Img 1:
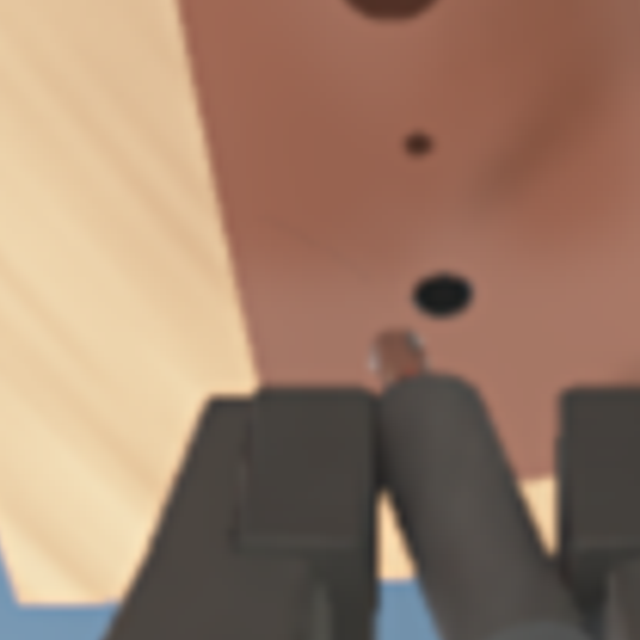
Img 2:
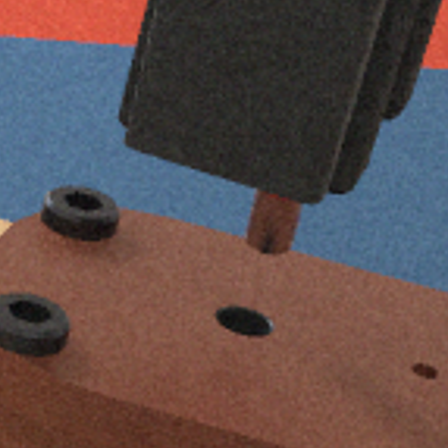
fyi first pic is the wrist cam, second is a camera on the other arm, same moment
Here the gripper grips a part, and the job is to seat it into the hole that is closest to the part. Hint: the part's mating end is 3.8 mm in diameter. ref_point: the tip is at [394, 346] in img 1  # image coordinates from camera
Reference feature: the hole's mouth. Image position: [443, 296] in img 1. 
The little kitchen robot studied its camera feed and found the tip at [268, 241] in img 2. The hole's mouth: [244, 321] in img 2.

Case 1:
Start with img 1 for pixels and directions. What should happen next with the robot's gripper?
Tilt the part's rear end 10° left, pivoting on its tip. Move the part 3.8 mm right. Then push it straight in.

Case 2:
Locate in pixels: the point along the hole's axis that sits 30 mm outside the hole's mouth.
[479, 571]

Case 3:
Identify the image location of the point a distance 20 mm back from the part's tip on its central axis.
[466, 526]

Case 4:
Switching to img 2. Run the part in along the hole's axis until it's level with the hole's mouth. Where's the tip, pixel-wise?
[251, 300]

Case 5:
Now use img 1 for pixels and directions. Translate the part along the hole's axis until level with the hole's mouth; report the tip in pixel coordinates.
[390, 302]
